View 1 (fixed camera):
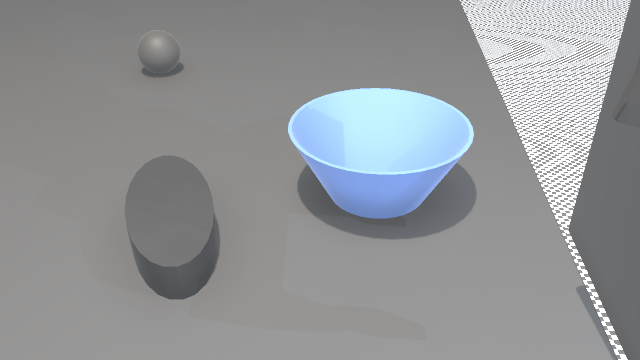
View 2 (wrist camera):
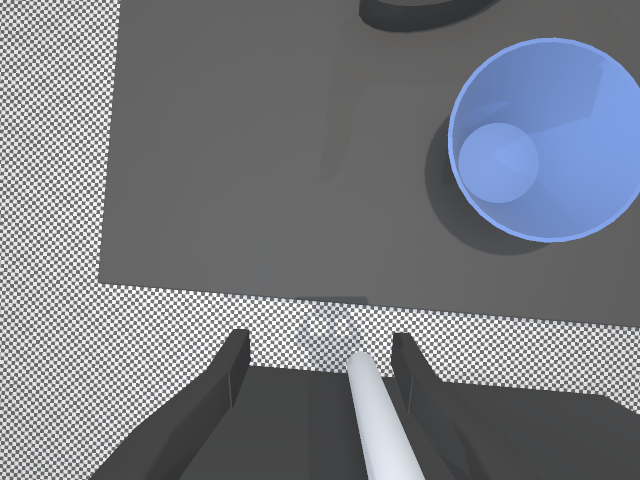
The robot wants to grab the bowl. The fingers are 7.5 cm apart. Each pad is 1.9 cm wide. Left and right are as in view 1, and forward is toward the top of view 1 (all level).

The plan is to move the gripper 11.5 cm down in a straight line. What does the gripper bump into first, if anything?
Nothing
